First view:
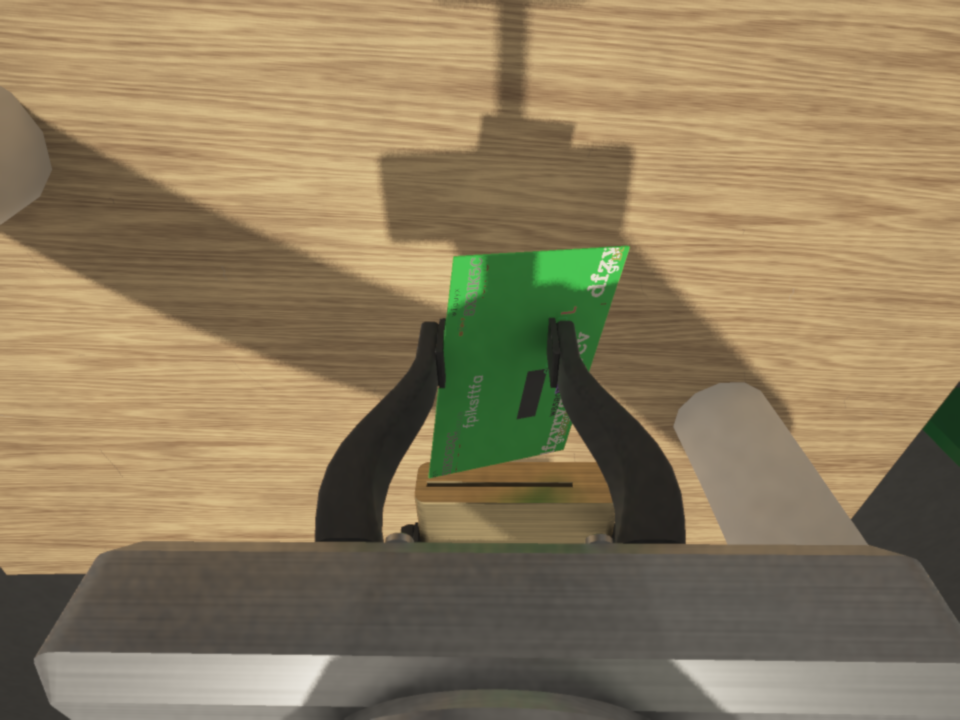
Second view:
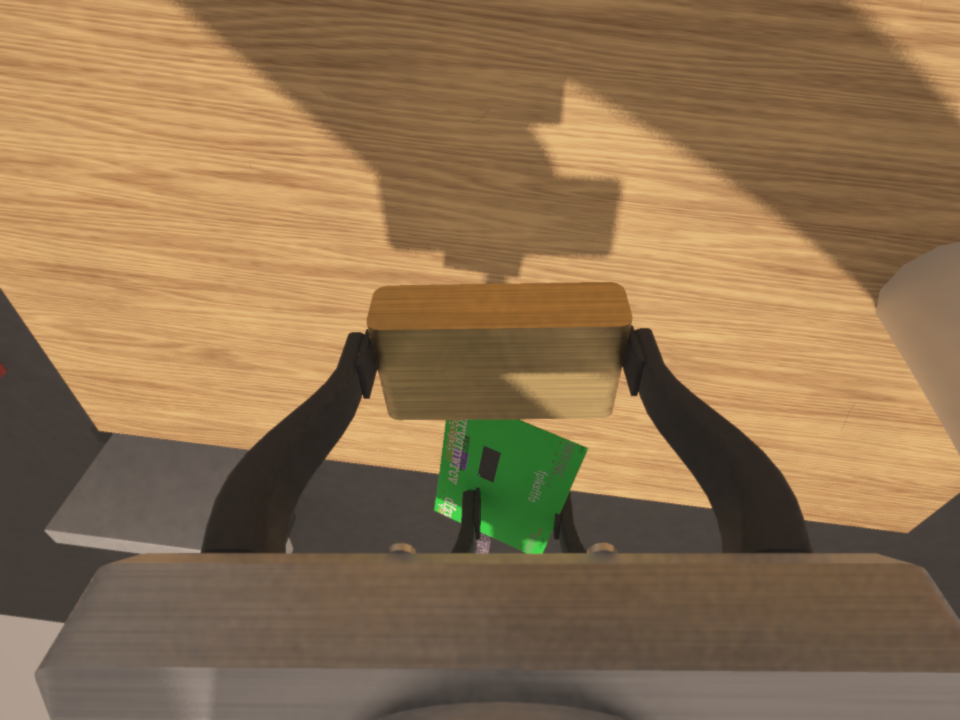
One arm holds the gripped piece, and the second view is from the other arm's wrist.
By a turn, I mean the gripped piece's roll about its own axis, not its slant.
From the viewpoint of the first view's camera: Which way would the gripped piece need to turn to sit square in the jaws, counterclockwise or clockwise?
clockwise
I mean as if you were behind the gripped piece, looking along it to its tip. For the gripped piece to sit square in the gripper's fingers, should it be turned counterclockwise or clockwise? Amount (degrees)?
clockwise, 23°
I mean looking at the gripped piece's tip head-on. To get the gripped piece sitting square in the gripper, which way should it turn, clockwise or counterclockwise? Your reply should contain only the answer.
counterclockwise
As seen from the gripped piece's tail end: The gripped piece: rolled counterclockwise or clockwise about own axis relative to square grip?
counterclockwise
